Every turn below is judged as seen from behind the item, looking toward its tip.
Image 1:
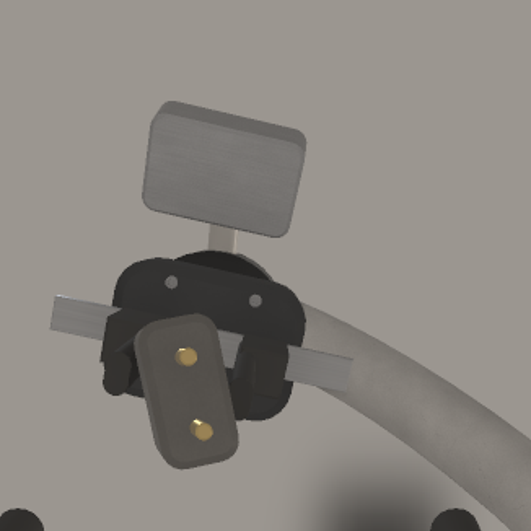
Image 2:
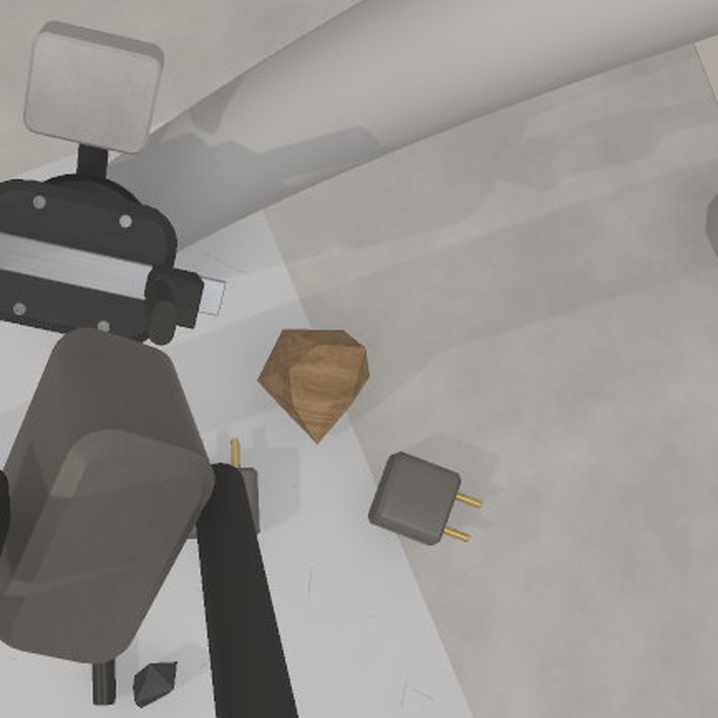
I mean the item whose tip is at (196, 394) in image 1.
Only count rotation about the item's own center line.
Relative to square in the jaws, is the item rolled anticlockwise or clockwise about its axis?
clockwise
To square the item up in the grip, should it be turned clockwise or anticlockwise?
anticlockwise
